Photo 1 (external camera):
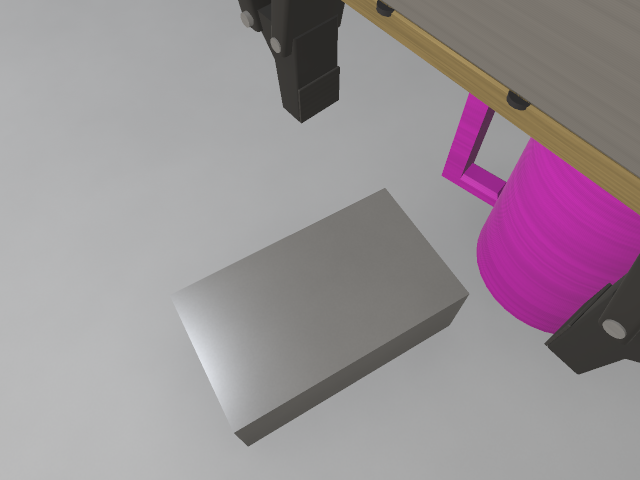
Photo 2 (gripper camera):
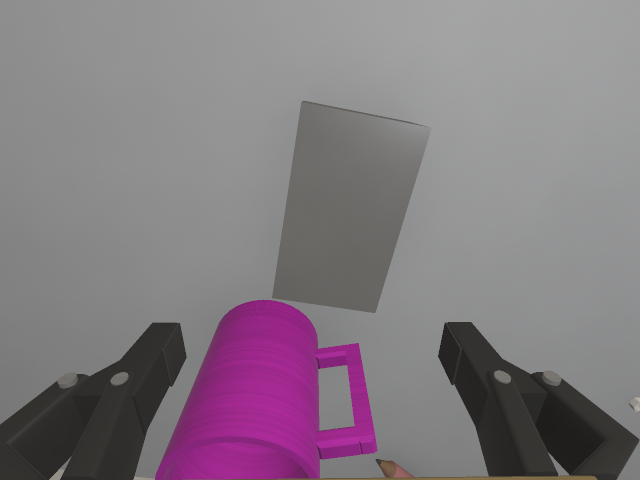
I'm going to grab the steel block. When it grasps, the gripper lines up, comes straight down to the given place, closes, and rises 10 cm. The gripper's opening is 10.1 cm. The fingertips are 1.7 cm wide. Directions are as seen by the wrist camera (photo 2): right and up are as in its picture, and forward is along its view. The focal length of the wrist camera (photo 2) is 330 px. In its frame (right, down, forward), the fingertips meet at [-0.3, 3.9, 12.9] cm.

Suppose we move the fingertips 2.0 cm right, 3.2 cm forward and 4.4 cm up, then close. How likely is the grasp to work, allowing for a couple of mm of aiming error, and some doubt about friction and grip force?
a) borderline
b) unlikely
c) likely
a

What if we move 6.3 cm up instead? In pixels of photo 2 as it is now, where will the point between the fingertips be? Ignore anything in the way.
[313, 179]

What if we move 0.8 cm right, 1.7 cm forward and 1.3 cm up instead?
[331, 299]
